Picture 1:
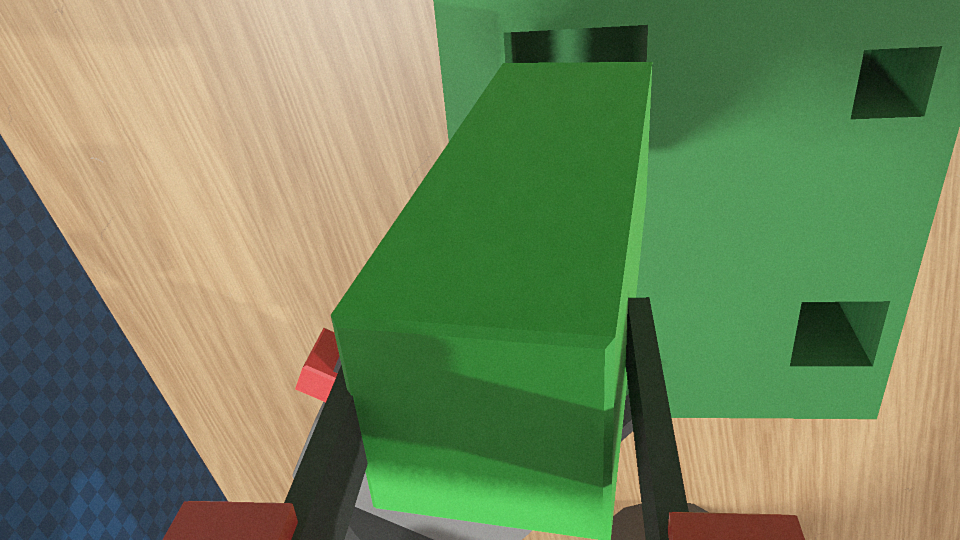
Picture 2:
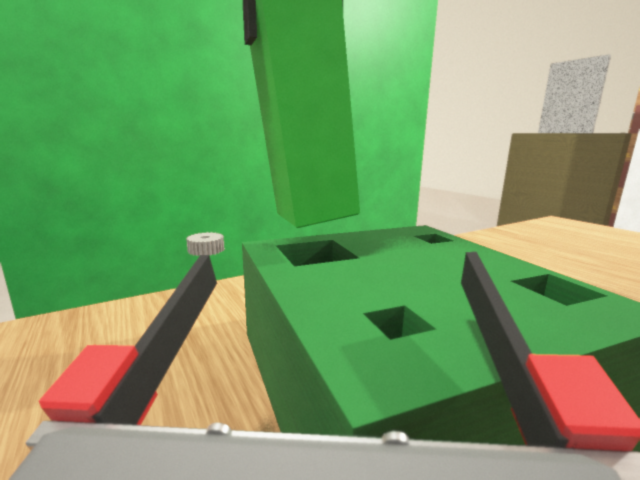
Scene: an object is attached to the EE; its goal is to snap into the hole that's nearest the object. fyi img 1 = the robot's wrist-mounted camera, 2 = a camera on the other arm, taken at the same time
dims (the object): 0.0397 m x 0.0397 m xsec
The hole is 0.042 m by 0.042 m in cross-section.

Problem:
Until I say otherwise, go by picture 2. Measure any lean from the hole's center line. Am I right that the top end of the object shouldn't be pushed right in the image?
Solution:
No

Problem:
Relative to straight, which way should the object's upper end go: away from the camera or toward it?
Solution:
Its upper end should go away from the camera.

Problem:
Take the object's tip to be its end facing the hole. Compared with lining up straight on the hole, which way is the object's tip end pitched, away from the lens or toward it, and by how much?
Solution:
Away from the lens, 2°

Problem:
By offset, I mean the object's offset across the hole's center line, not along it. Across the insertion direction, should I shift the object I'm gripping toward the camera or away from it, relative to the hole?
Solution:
I should shift it away from the camera.

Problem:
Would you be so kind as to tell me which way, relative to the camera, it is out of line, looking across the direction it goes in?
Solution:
Toward the camera

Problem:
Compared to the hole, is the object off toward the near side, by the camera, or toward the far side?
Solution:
Toward the near side, 1.0 mm.
